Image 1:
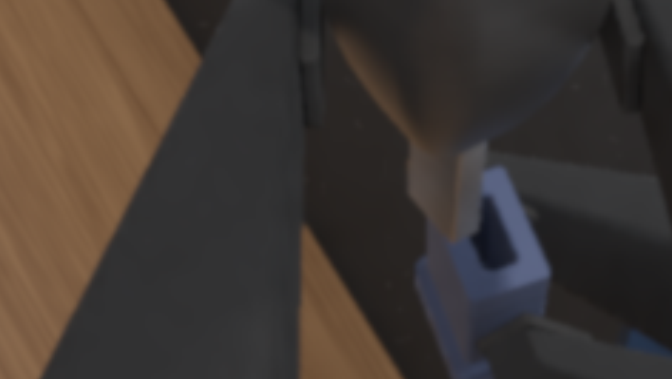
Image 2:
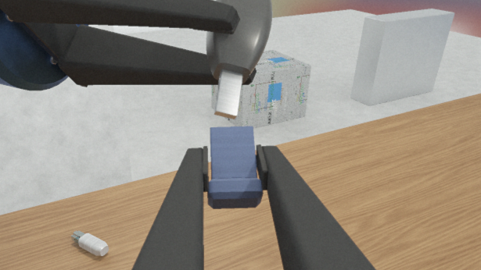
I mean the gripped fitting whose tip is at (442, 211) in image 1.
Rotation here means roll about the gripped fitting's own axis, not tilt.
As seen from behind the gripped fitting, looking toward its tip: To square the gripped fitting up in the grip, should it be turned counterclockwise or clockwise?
clockwise

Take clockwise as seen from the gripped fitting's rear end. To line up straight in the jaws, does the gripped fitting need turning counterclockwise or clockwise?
clockwise

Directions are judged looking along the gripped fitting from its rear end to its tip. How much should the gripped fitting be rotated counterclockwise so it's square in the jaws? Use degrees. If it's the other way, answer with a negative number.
-31
